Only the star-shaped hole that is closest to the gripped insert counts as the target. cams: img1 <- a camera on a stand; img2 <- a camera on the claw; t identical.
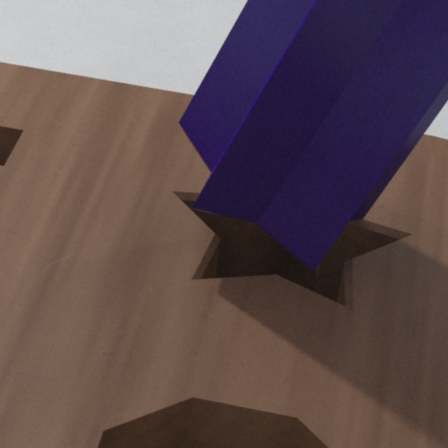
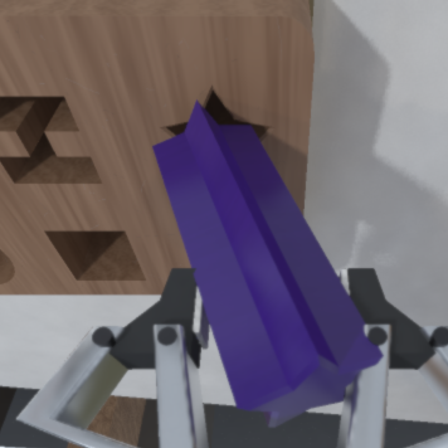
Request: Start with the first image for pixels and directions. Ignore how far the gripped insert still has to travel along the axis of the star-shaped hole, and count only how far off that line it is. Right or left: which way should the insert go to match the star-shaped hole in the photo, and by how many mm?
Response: Right, 5 mm
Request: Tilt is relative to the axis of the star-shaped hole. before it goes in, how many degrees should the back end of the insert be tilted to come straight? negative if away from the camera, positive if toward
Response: -2°
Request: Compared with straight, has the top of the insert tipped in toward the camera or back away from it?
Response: It has tipped 2 degrees in toward the camera.
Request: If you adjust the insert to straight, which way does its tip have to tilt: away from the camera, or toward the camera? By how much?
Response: Toward the camera, 2 degrees
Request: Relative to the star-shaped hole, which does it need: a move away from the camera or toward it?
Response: toward
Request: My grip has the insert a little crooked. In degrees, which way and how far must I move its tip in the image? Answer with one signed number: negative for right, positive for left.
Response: -20°
